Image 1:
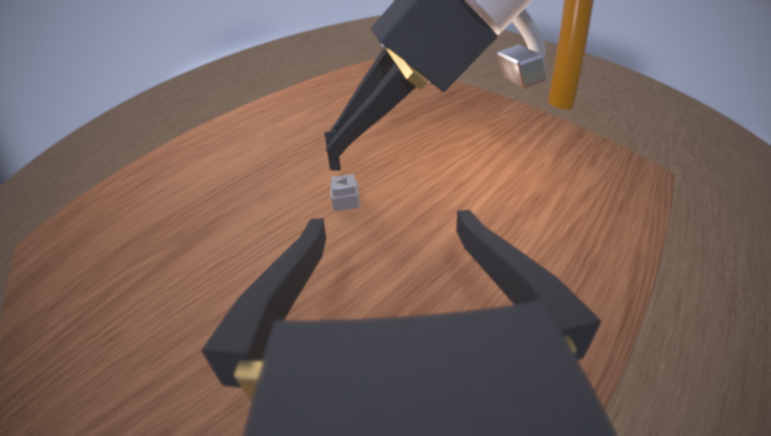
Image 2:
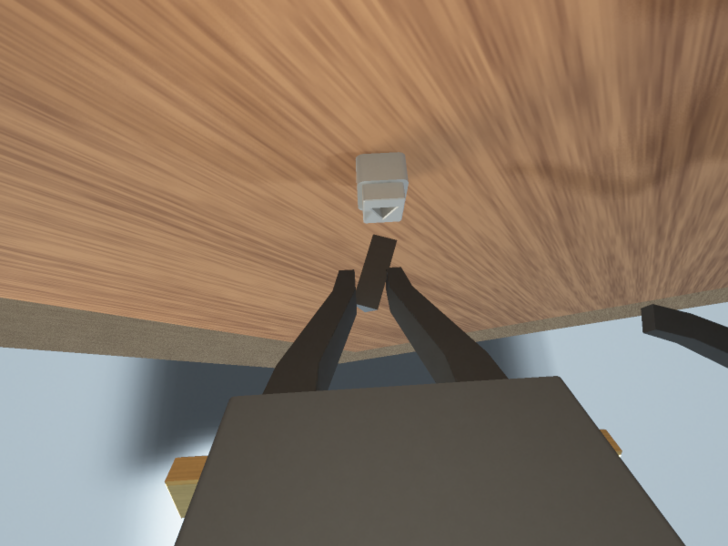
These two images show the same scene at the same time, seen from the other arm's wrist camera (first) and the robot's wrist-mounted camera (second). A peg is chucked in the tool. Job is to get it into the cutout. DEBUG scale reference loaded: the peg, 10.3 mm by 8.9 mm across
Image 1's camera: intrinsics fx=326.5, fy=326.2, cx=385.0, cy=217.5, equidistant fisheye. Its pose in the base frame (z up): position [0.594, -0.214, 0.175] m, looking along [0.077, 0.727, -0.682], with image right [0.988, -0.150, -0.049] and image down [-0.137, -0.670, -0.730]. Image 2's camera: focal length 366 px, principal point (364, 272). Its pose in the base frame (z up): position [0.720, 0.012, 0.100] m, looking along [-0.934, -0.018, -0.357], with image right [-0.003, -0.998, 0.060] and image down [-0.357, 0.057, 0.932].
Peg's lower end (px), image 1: (337, 169)
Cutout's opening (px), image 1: (343, 181)
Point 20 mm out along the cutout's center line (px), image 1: (339, 160)
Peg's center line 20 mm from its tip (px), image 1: (333, 144)
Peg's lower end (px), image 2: (384, 240)
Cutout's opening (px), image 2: (383, 211)
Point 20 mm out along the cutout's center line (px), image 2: (387, 255)
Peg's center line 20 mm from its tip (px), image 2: (372, 283)
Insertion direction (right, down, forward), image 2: [-0.06, -0.93, 0.36]
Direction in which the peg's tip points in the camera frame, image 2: [0.27, -0.90, 0.34]
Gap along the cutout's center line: 11.9 mm
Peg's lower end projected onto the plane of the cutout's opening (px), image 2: (382, 215)
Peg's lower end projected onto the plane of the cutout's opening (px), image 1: (339, 181)

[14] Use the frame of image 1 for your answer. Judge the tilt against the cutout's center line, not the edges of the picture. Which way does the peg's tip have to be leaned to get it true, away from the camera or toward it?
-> Away
